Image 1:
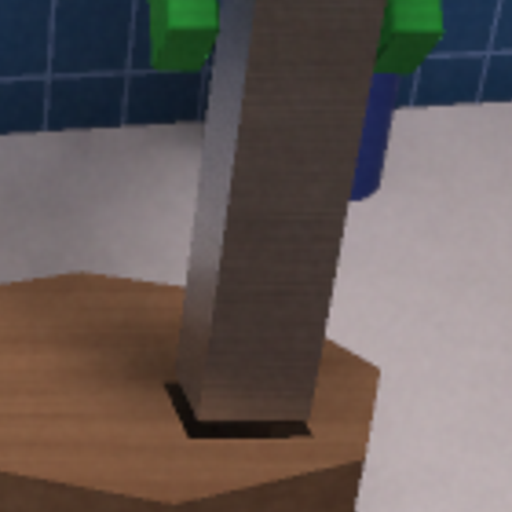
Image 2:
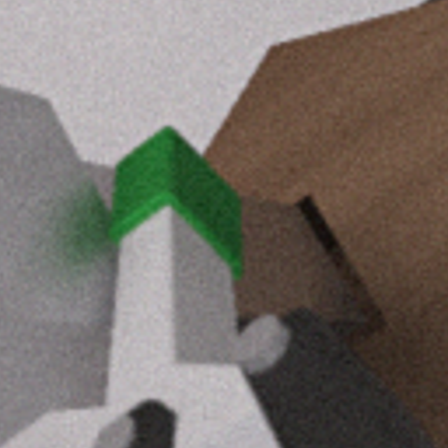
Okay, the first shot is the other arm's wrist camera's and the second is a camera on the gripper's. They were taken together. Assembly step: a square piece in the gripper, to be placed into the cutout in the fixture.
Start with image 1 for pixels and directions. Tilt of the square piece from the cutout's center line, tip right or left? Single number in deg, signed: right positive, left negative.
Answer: 0

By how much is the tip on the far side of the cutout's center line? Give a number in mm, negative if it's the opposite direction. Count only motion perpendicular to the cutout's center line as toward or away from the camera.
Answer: 0.1
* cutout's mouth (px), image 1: x=235, y=409
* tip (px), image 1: x=239, y=401
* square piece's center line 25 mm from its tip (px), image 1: x=257, y=281
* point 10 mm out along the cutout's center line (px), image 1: x=243, y=362
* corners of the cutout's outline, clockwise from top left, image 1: x=162, y=382, x=280, y=382, x=314, y=437, x=187, y=438
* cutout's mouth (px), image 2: x=287, y=299
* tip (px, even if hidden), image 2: x=281, y=300
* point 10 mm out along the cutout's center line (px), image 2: x=262, y=297
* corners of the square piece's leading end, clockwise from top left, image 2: x=207, y=282, x=298, y=217, x=359, y=319, x=264, y=384
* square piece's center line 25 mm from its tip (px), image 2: x=214, y=295
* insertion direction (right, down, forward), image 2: [0.43, 0.18, 0.88]
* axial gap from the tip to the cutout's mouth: 1.7 mm
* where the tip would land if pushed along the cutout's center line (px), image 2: x=285, y=300
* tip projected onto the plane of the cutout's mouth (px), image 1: x=237, y=409
